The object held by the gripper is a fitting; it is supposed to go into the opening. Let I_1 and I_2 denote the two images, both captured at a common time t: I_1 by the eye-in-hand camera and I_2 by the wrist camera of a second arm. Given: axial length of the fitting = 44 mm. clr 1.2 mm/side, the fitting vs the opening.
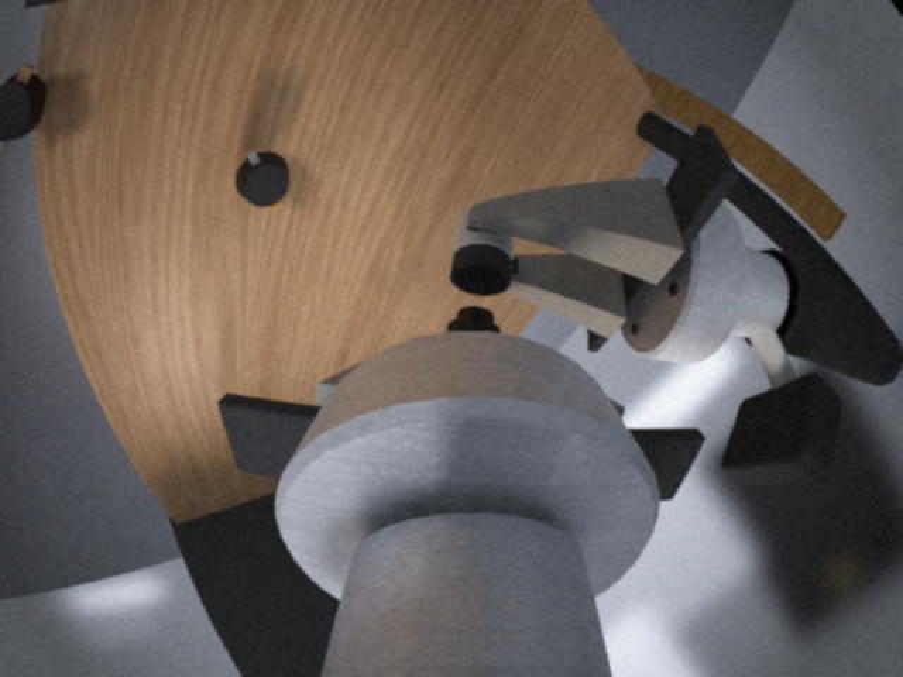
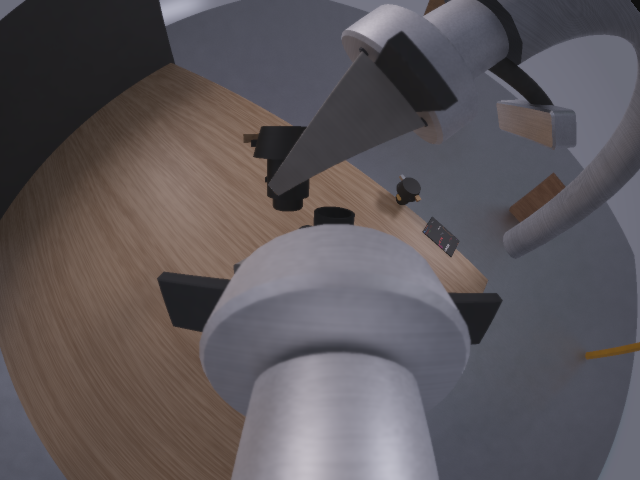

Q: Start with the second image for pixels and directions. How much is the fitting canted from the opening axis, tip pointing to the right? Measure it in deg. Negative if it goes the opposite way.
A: 0

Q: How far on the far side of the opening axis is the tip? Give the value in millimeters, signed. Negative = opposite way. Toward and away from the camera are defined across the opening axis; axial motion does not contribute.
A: 1.7

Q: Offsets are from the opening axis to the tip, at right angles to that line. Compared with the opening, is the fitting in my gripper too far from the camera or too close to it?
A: It's too far from the camera.

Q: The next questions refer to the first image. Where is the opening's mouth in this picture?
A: (480, 280)

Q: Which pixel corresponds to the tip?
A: (475, 315)

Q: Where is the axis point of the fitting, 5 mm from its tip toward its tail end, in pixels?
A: (474, 325)

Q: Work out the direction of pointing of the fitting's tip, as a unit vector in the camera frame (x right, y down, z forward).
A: [0.14, -0.92, 0.36]

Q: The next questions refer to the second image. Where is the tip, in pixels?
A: (287, 207)

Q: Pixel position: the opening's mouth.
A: (334, 212)

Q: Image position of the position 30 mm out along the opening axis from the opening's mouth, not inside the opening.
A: (338, 158)

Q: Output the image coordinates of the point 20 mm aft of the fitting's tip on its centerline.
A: (288, 171)

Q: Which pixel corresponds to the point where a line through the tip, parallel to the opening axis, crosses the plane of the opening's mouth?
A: (287, 209)

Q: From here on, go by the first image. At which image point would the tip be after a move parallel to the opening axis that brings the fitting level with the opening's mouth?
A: (476, 312)
